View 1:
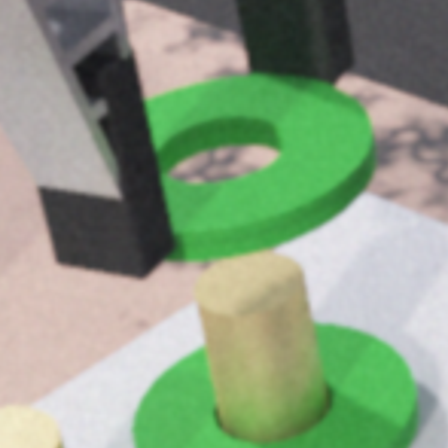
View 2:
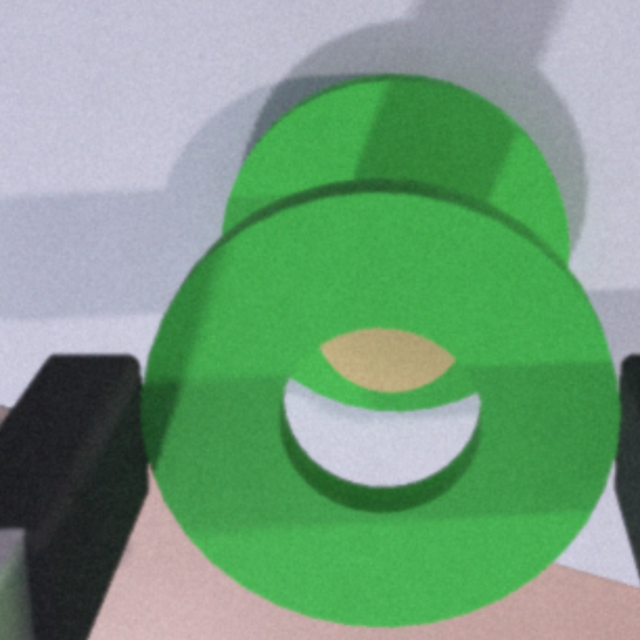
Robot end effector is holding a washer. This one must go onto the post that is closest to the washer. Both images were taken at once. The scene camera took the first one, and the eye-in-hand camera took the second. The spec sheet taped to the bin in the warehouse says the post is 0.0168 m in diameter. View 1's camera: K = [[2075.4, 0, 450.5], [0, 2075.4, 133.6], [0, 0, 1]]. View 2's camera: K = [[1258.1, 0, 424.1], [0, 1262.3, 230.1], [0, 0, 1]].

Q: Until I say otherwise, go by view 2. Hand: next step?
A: It's lined up and straight, so push it straight on.
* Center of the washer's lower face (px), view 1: (226, 178)
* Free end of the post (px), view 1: (249, 282)
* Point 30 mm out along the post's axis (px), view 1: (214, 108)
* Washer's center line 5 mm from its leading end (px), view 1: (220, 149)
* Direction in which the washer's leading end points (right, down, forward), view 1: [0.12, 0.86, 0.49]
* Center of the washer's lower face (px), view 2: (382, 399)
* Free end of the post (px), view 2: (390, 322)
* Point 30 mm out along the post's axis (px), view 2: (382, 453)
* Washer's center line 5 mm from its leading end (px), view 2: (380, 422)
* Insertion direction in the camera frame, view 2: [0.00, -0.31, 0.95]
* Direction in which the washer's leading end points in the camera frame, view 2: [0.00, -0.31, 0.95]
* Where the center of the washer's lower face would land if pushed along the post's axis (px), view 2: (387, 327)
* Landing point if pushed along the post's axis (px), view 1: (246, 280)
